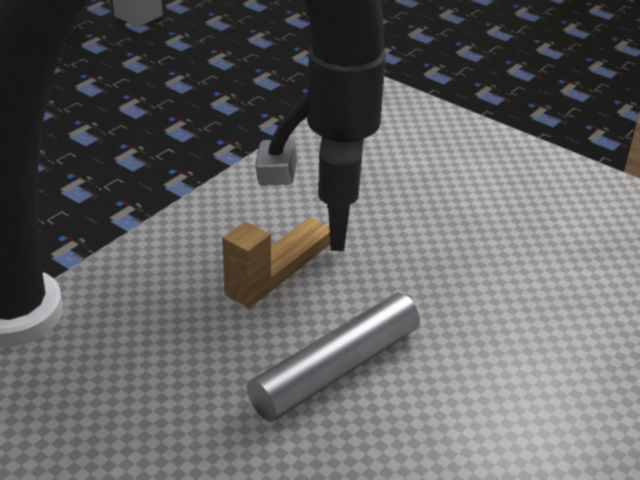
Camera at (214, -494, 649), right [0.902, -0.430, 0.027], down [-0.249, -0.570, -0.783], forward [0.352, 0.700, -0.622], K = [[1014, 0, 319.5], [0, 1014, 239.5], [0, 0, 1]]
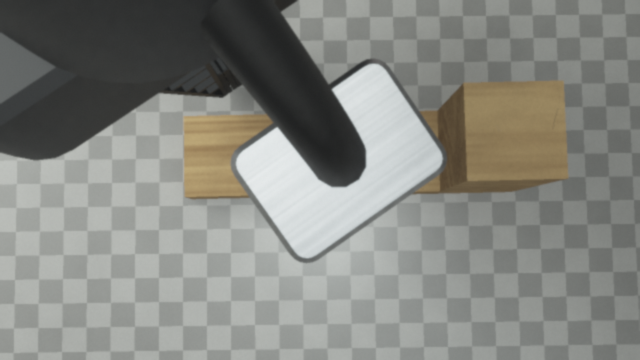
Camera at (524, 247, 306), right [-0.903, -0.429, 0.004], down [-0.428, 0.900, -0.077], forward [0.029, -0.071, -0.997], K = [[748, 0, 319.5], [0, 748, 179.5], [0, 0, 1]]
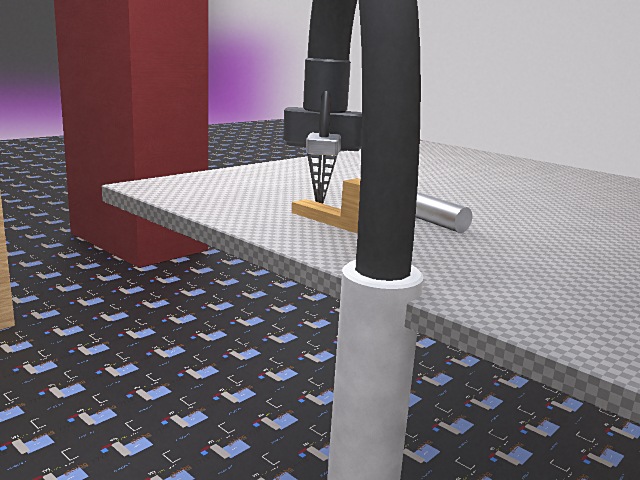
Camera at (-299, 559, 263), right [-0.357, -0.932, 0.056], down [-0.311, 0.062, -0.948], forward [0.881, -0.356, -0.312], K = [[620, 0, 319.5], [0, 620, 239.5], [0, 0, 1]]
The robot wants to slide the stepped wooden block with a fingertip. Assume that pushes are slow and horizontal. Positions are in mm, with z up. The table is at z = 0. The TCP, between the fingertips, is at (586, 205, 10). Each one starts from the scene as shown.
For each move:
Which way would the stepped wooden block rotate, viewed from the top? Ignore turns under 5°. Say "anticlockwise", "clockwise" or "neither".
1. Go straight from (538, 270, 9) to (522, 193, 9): clockwise
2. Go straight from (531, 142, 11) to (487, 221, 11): clockwise
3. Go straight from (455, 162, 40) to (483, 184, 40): neither
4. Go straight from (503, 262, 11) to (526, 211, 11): clockwise
